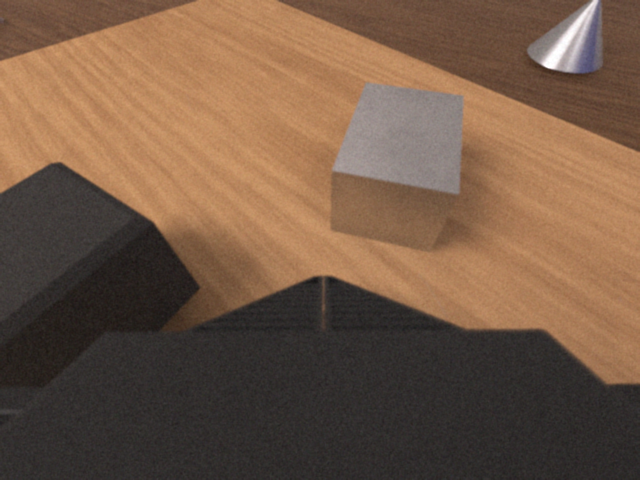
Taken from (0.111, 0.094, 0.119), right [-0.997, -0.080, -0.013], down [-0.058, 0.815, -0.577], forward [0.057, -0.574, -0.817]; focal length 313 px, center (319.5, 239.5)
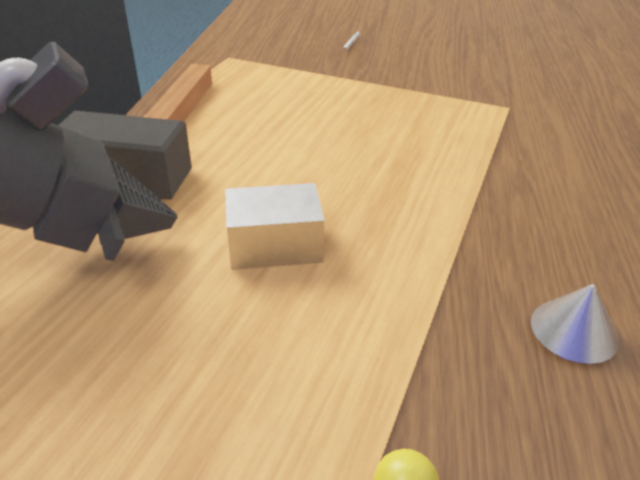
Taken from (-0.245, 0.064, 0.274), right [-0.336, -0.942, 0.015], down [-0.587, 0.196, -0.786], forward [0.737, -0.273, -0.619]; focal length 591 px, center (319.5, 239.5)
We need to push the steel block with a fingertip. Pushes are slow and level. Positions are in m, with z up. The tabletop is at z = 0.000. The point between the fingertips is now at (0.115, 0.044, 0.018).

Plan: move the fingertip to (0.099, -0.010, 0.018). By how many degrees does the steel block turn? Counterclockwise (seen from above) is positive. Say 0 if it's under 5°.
-8

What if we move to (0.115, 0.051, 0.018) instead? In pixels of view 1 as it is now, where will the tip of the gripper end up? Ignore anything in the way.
(321, 308)
